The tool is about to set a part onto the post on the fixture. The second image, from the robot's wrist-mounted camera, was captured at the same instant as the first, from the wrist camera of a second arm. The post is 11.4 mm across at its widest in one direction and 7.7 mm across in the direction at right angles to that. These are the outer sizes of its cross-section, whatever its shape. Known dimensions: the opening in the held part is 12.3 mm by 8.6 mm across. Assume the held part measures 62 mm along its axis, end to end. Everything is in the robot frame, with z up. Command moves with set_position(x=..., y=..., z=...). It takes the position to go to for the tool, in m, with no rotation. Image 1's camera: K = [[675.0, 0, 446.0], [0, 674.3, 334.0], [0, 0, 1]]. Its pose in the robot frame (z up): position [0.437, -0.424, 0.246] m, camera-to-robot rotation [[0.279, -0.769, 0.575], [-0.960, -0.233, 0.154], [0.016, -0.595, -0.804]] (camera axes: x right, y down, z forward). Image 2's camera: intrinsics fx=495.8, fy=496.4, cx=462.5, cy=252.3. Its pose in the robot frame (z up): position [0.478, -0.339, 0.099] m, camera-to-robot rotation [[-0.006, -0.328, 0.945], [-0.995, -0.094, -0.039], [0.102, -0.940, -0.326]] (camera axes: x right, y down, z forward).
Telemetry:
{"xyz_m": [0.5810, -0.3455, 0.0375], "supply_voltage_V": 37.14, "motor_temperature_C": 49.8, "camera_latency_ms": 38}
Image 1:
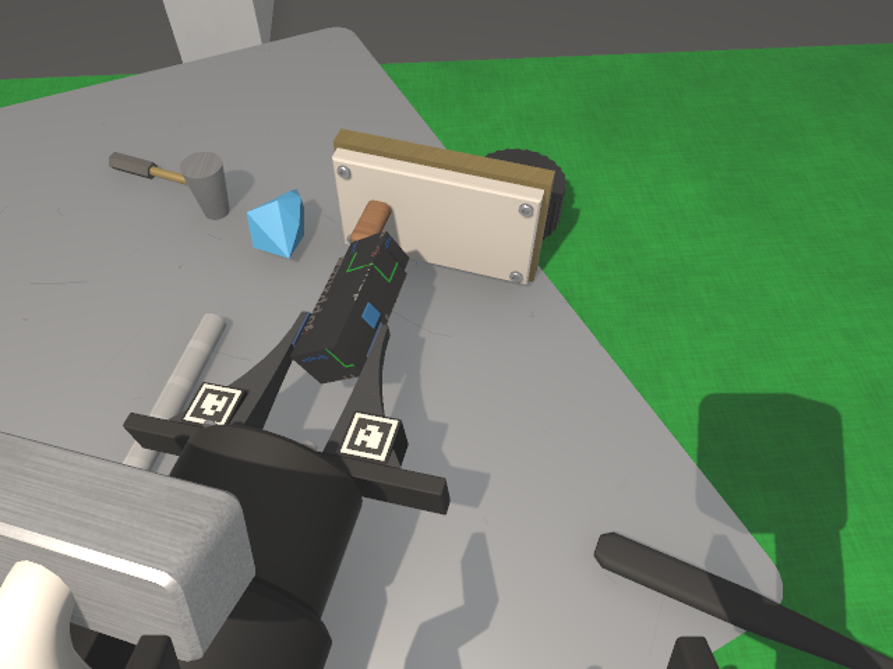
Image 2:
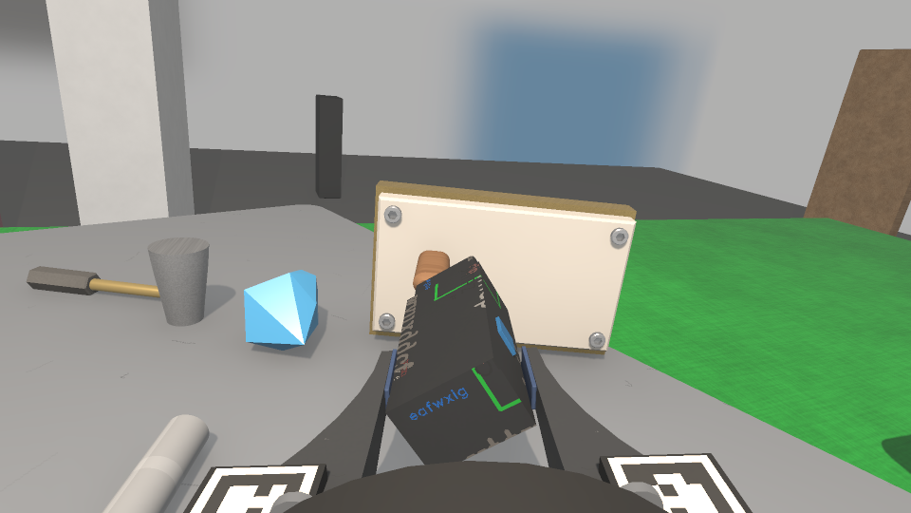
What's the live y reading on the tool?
-0.3455
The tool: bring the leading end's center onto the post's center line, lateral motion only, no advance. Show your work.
Now at [0.5810, -0.3455, 0.0375]
Move by [0.0000, 0.0086, 0.0010]
x: 0.5810 + 0.0000 = 0.5810
y: -0.3455 + 0.0086 = -0.3369
z: 0.0375 + 0.0010 = 0.0385
Answer: set_position(x=0.5810, y=-0.3369, z=0.0385)
